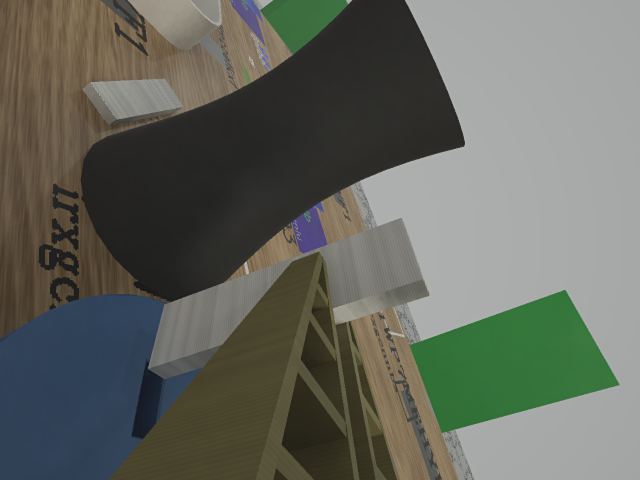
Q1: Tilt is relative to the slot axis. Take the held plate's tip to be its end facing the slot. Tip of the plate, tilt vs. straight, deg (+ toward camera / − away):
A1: 6°

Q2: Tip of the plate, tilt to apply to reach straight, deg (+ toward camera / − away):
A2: -6°

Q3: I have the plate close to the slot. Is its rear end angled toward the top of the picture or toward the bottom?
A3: Bottom

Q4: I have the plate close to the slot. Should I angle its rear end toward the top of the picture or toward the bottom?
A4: Top

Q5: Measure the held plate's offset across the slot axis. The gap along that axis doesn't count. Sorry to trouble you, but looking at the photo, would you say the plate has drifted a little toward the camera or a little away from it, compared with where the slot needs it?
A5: toward

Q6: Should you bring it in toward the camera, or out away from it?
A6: Out away from it

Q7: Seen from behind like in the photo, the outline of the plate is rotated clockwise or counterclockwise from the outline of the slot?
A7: clockwise

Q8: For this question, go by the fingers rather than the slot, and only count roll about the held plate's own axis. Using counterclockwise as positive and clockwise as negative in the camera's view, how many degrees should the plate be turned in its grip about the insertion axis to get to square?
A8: -11°

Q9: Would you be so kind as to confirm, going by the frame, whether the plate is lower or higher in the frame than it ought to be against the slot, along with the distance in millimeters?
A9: Higher, 14 mm
